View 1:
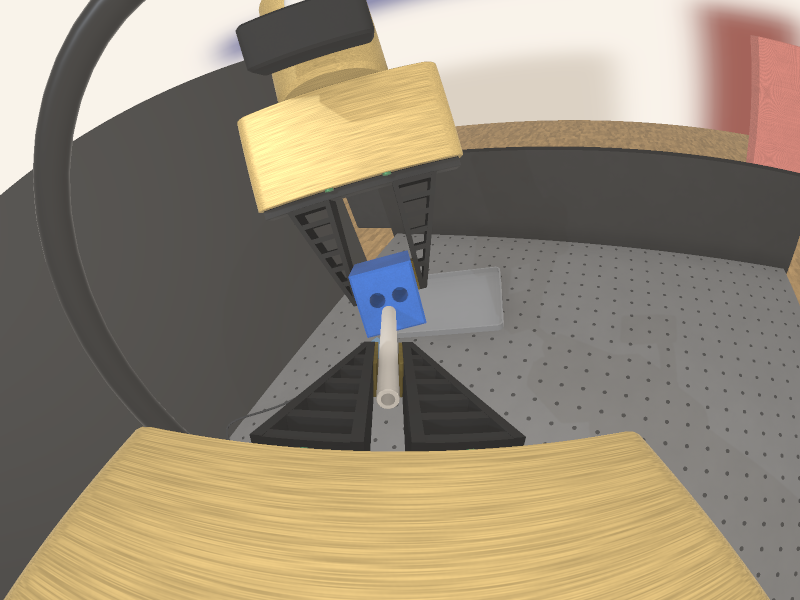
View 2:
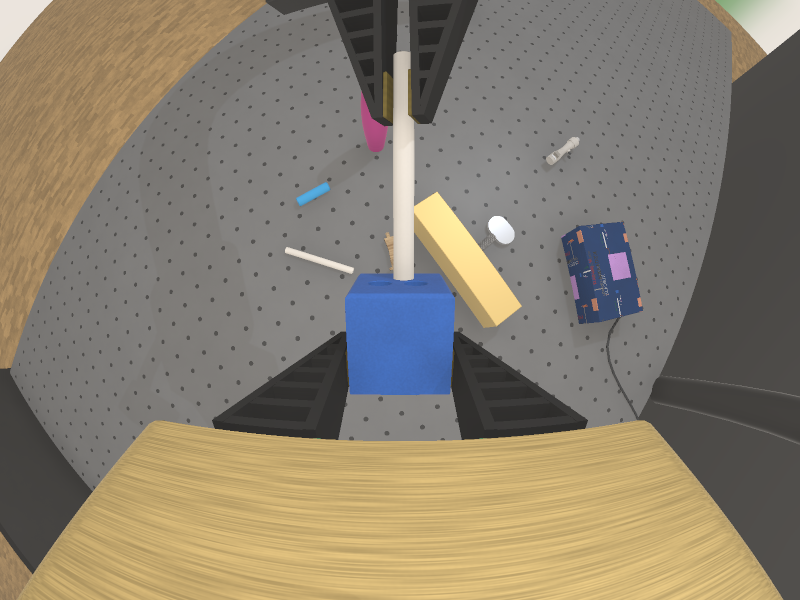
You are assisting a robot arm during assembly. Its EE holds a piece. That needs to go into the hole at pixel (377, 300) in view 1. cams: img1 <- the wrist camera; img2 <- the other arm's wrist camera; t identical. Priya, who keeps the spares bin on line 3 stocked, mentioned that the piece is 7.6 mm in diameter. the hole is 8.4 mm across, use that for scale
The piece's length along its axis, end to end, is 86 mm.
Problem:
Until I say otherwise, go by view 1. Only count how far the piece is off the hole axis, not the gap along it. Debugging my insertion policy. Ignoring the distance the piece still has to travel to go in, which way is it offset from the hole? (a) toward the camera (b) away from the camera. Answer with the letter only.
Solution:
b
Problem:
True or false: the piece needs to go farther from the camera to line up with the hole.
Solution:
False
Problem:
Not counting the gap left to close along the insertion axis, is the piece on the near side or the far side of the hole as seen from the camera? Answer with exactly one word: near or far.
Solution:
far
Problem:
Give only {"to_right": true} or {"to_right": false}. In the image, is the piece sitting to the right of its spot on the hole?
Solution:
{"to_right": true}
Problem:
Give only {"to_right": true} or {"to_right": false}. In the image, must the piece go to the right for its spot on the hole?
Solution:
{"to_right": false}
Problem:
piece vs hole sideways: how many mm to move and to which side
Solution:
6.5 mm, left
